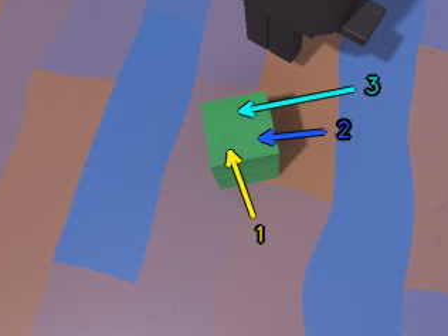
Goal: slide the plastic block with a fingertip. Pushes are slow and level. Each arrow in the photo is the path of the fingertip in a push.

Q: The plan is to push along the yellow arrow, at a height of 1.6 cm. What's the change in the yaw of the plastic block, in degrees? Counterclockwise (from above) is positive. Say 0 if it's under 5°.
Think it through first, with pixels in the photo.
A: The push goes from [252, 215] to [230, 152].
In the photo, it goes mostly up.
The center of mass is at [241, 142]. Projected to the push's height, it's at [242, 146].
The push's line passes left of the center of mass.
Pushing up, left of the center of mass, turns it clockwise.
Answer: -45
